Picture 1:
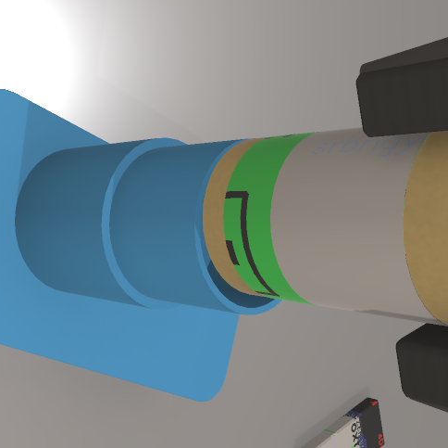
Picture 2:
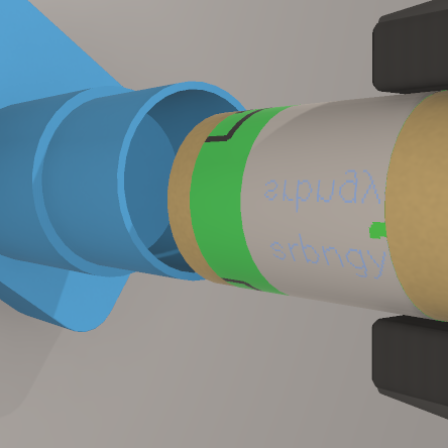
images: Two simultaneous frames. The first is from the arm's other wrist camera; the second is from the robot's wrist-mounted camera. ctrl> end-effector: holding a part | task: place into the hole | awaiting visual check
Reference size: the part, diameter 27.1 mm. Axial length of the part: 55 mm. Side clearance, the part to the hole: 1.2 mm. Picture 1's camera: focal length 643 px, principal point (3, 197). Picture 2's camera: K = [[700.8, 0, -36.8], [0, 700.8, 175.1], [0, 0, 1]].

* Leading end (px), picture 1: (250, 216)
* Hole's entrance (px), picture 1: (255, 226)
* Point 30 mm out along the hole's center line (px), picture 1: (436, 232)
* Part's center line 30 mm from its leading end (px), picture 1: (429, 221)
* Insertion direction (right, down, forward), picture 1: [-0.53, 0.01, 0.85]
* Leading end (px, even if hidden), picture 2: (220, 198)
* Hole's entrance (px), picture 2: (197, 180)
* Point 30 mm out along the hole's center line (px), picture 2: (377, 179)
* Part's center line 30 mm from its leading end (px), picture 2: (416, 204)
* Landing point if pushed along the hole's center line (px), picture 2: (212, 197)
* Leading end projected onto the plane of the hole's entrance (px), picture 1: (241, 216)

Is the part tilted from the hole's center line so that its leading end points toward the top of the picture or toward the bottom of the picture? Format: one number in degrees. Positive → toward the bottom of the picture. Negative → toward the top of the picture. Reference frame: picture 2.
-0.4

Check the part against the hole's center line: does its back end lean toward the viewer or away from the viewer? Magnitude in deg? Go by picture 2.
Away, 3.3 deg

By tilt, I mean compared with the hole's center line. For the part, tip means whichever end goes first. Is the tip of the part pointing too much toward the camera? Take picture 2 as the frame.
Yes

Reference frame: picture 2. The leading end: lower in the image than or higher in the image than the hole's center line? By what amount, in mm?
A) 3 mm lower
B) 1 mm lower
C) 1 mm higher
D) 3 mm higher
A

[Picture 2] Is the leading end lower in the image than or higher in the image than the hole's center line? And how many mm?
Lower, 3 mm

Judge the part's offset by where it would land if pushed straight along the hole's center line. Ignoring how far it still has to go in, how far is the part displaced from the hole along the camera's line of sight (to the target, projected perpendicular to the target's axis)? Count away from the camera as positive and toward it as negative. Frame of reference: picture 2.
+3 mm

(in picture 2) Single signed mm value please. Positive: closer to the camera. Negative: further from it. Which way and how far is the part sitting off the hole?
-3
